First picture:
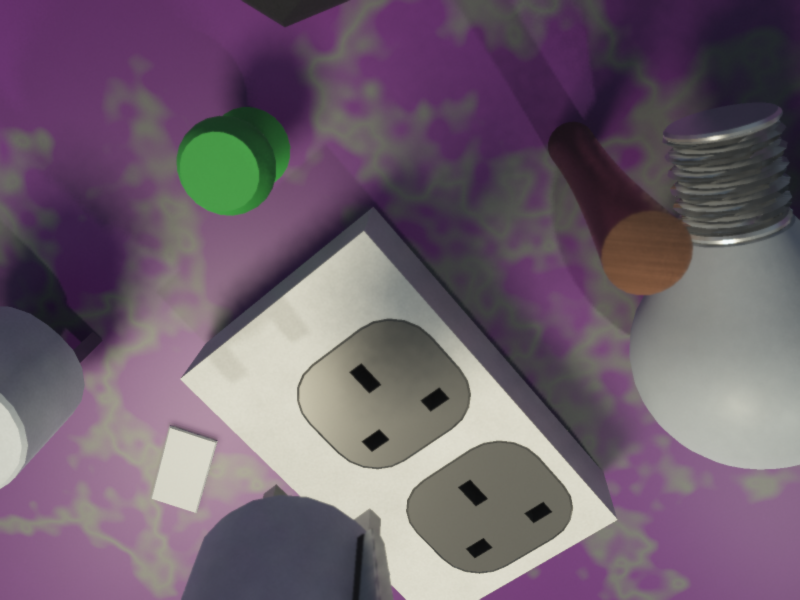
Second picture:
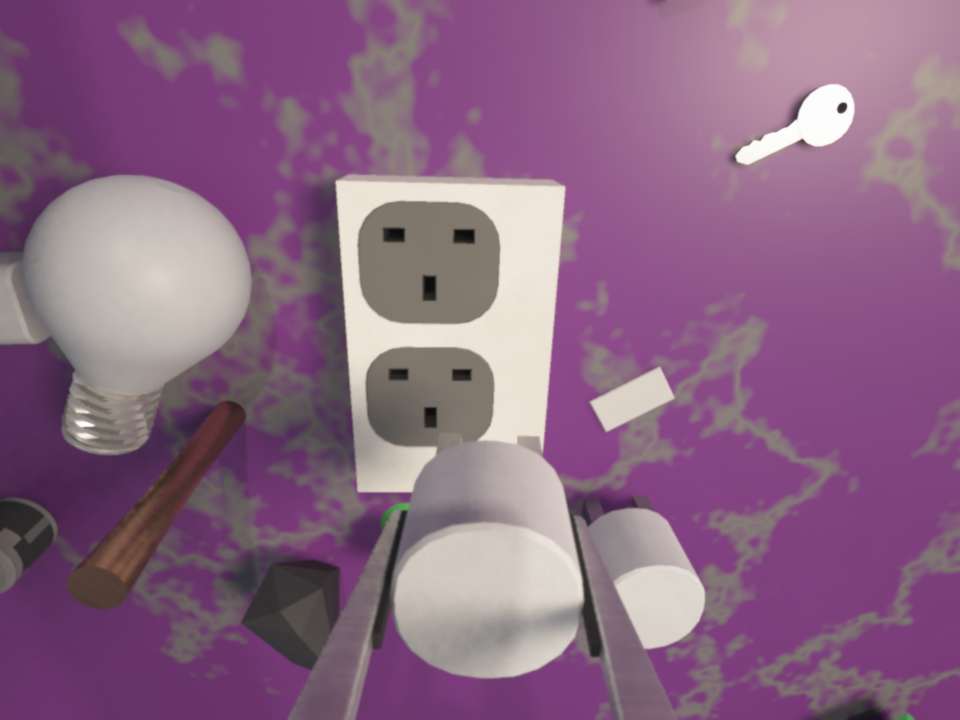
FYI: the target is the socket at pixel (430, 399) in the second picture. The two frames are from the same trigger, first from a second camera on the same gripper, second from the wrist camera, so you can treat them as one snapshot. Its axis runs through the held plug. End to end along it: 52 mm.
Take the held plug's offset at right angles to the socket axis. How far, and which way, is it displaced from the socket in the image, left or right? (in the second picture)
18.1 mm right
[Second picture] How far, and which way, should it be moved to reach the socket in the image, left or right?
18.1 mm left
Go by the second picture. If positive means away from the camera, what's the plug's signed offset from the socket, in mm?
+2.3 mm
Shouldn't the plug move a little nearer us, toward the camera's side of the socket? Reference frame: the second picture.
Yes
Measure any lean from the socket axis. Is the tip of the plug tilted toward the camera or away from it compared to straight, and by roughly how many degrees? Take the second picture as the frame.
Away from the camera, 1.8°
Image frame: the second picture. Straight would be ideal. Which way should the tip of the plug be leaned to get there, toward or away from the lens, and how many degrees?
Toward the lens, 1.8°
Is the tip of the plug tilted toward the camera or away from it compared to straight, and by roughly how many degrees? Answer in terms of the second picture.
Away from the camera, 1.8°
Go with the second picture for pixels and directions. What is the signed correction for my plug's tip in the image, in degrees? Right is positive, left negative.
-4.1°
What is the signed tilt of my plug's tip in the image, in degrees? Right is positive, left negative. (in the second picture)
4.1°
